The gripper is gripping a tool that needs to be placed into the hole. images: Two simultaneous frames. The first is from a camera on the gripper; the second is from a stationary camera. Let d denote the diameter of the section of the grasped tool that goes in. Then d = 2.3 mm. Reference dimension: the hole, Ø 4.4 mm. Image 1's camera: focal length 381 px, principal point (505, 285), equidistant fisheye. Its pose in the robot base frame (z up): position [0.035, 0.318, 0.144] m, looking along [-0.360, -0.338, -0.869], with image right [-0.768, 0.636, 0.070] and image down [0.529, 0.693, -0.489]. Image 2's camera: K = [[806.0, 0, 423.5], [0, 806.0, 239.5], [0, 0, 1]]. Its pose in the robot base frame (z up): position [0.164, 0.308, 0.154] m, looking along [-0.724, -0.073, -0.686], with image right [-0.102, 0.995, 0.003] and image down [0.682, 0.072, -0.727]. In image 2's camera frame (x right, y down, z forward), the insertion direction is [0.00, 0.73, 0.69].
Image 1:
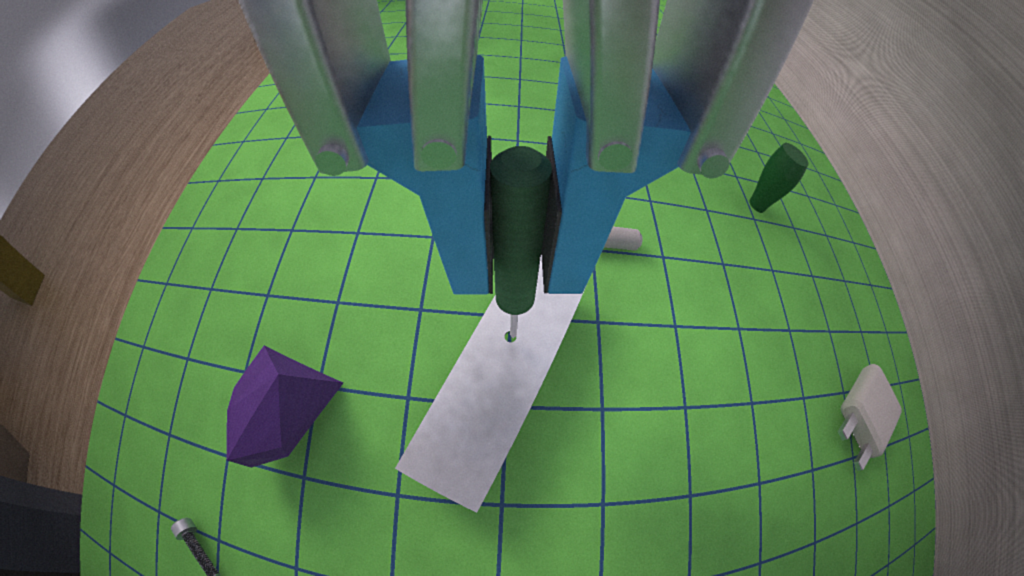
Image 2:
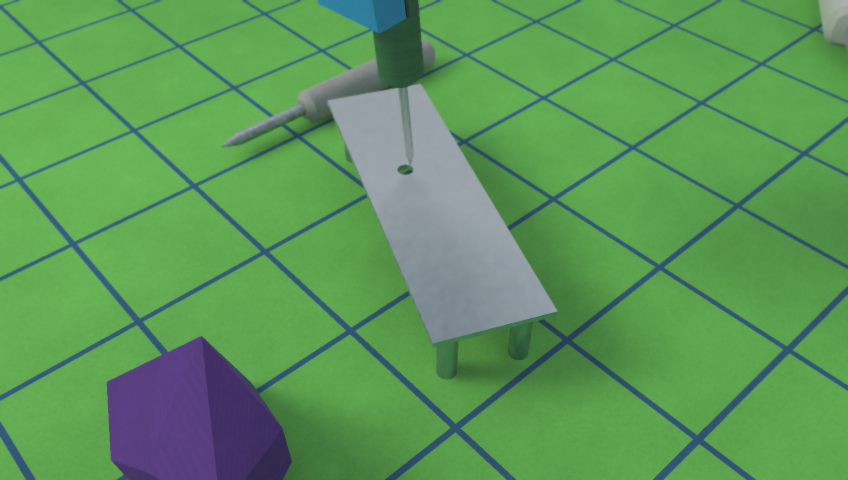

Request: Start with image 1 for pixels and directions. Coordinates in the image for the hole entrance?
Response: (510, 336)
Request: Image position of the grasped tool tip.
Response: (513, 337)
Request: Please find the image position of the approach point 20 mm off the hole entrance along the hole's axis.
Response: (515, 312)
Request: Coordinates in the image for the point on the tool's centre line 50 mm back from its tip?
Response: (517, 252)
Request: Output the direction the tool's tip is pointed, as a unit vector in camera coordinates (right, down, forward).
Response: [0.00, 0.52, 0.86]
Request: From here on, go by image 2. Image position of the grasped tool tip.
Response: (410, 164)
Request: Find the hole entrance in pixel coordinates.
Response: (405, 169)
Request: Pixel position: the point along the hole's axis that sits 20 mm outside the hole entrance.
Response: (404, 107)
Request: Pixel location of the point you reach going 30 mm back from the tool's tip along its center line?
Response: (400, 68)
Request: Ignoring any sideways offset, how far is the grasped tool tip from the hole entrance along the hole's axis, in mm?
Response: 2 mm
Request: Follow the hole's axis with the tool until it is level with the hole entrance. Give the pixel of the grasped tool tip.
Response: (410, 170)
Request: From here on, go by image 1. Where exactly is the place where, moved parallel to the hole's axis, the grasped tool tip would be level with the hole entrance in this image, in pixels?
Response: (512, 339)
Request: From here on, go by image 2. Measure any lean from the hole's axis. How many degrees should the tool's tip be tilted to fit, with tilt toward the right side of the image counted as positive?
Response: -4.1°
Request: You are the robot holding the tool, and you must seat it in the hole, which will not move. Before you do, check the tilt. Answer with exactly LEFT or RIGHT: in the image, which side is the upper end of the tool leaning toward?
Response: LEFT
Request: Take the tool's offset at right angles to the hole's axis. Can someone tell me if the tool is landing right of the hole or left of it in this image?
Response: It's landing right of it.
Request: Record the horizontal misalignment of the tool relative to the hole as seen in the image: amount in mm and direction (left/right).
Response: 1 mm right
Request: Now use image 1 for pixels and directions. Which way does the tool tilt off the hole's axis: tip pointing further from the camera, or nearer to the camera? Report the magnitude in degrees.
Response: Nearer, 0.8°
